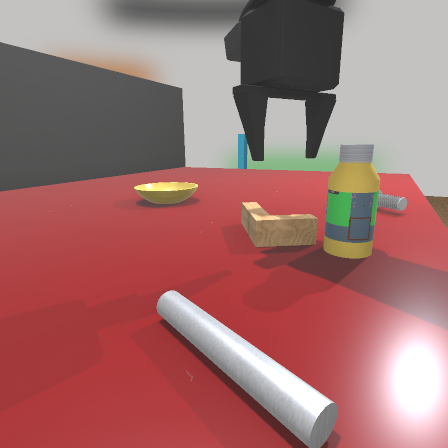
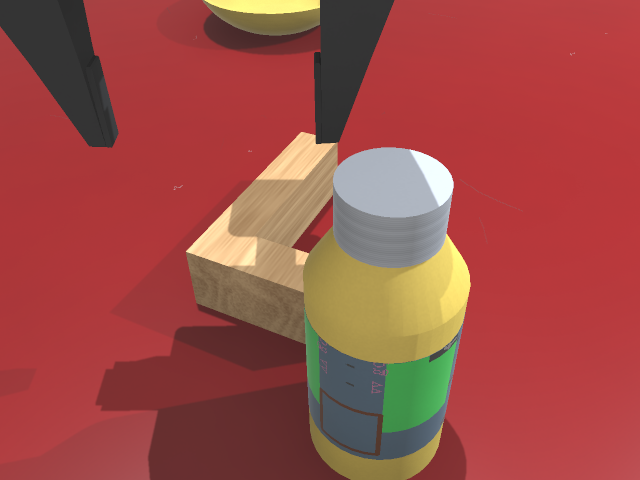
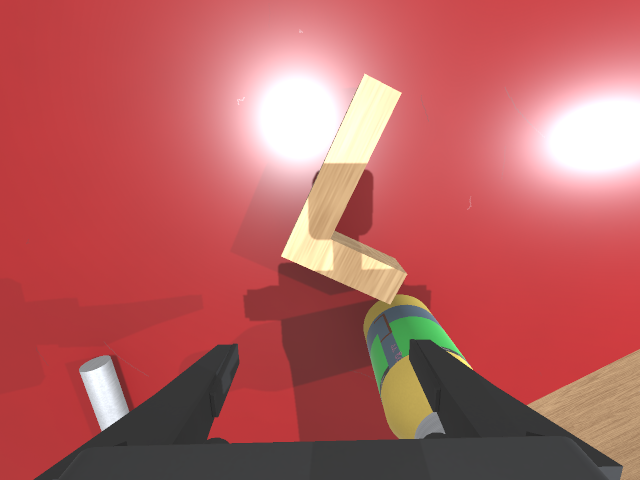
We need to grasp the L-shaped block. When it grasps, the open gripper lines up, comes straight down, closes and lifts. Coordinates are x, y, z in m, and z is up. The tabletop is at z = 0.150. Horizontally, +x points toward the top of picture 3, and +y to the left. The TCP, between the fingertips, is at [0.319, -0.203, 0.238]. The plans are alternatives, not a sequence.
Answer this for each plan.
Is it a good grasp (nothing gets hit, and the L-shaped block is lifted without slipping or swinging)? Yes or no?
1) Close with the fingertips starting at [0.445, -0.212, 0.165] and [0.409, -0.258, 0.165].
No
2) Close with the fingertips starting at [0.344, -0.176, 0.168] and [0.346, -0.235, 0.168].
Yes
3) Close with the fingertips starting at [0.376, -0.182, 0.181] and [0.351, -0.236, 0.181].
No
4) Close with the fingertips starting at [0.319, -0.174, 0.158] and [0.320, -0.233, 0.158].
No
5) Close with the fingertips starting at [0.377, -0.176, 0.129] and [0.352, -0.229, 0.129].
No
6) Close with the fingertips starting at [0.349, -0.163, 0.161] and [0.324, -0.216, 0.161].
No
